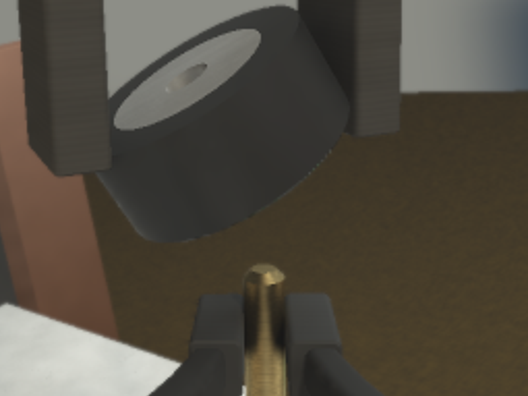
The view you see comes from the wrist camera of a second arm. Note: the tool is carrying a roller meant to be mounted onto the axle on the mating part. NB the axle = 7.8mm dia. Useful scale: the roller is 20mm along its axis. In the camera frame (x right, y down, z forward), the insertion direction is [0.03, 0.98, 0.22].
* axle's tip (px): [263, 268]
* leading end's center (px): [240, 162]
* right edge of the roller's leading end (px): [350, 105]
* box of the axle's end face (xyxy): [251, 264, 275, 273]
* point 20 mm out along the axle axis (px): [261, 165]
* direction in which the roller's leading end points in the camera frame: [0.51, 0.80, 0.32]
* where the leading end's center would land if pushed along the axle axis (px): [242, 252]
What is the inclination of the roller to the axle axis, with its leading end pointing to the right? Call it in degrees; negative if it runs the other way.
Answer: 29
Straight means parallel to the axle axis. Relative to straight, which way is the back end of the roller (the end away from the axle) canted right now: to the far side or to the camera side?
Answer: Camera side
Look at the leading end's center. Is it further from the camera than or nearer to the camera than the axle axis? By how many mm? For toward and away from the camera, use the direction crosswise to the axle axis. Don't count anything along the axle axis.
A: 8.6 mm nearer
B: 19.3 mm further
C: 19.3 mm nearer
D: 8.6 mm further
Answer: D
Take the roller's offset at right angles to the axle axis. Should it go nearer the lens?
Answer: Yes
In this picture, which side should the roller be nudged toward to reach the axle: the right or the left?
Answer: It should be nudged toward the right.
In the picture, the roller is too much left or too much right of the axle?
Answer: Too much left
